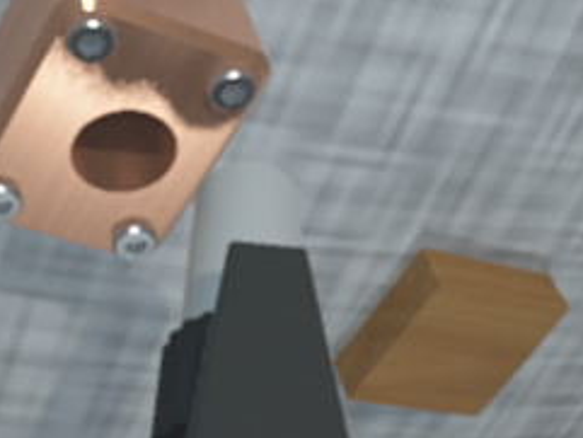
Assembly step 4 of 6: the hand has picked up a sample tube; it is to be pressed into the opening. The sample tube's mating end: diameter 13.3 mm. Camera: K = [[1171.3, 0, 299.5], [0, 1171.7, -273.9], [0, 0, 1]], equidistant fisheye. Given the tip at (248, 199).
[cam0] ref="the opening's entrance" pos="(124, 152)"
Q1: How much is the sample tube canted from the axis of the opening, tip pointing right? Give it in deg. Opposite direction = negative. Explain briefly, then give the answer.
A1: Tip at (248, 199)
10 mm back along its center line: (245, 249)
If it were straight, that would be at (266, 252)
The difference has a component of 19.6 px left
At about 8.44 px/mm, that's 19.6 / 8.44 = 2.3 mm
Its back end leans asin(2.3 / 10) = 13° that way, so its tip points right
Final answer: 13

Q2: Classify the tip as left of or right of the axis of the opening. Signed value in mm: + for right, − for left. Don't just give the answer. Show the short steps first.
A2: Tip at (248, 199), opening at (124, 152)
Gap along the axis ≈ 13.2 mm
Pushed straight in, it lands at (227, 136)
Its miss has a component of 103.5 px right
Scale that way ≈ 7.47 px/mm
Offset = 103.5 / 7.47 = 13.9 mm
Final answer: 13.9

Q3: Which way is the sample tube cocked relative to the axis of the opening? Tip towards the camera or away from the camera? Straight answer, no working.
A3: away

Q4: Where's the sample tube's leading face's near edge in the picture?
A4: (240, 161)

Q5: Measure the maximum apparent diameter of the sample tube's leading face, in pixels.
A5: 95 px

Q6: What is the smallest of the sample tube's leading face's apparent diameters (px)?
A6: 73 px

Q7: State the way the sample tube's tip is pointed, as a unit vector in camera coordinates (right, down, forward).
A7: [-0.01, -0.26, 0.97]
